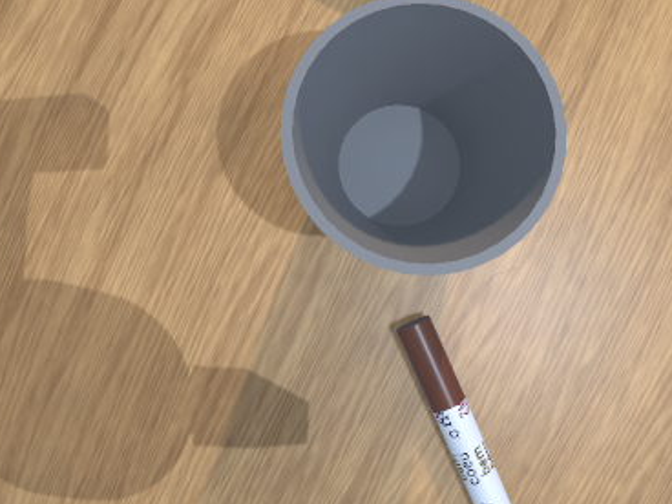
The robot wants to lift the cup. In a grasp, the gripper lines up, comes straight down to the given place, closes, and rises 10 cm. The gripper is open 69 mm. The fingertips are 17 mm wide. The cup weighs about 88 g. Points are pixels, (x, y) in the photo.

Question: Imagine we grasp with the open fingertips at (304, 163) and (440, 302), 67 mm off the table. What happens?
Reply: A finger hits the cup on the way in.
